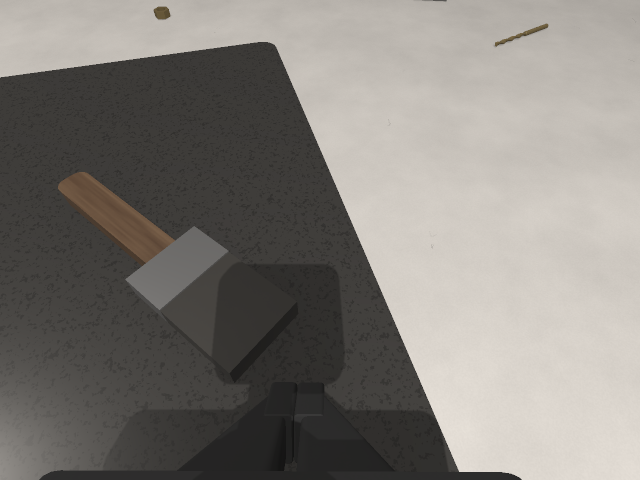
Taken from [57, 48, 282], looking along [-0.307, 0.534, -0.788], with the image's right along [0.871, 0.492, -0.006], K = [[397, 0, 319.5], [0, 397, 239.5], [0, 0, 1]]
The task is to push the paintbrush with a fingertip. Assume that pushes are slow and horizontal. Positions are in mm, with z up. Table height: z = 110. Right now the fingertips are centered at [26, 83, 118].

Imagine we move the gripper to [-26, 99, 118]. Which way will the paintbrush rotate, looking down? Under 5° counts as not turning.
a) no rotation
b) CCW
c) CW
a

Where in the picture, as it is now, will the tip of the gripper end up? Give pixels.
[219, 313]
